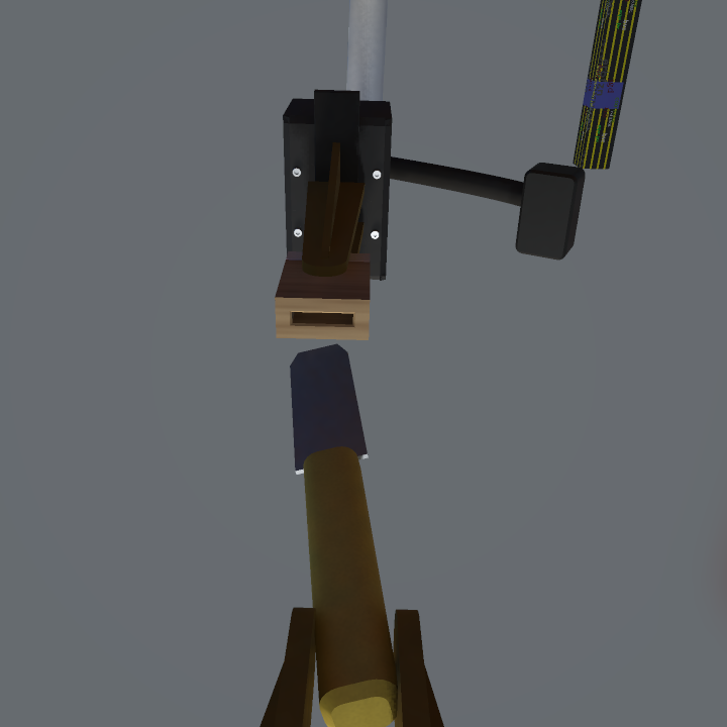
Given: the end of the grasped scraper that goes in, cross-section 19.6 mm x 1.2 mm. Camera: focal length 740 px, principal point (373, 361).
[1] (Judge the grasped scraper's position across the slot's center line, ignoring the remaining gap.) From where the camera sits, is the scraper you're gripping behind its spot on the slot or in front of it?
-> In front
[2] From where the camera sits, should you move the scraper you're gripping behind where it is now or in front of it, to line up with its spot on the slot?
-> Behind
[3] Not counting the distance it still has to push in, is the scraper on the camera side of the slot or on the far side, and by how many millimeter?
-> On the camera side, 1.8 mm.
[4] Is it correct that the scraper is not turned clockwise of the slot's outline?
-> Yes
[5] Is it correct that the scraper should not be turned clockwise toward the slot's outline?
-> No
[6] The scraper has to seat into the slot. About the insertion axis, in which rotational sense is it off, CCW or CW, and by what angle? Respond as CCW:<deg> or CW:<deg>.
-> CCW:13.0
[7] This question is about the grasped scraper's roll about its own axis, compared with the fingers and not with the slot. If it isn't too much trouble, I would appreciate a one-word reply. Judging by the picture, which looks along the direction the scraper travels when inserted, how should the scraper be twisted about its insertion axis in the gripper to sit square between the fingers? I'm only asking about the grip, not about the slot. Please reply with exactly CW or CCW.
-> CW
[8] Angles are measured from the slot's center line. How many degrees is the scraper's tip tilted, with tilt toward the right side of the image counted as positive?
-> -7.0°
